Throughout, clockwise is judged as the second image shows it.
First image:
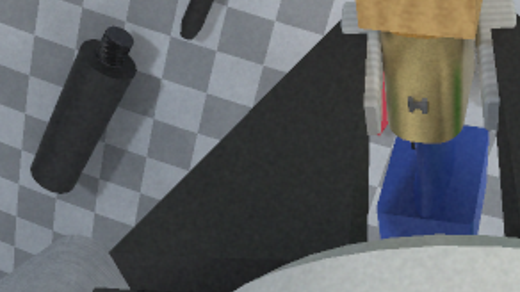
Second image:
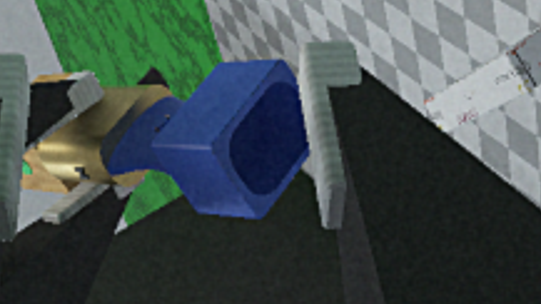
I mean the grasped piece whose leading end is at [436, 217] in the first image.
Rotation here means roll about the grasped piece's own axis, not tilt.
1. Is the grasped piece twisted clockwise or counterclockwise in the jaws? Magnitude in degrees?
11 deg counterclockwise

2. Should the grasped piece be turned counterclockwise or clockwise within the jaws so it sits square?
Clockwise

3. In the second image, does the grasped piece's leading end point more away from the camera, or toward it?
Toward
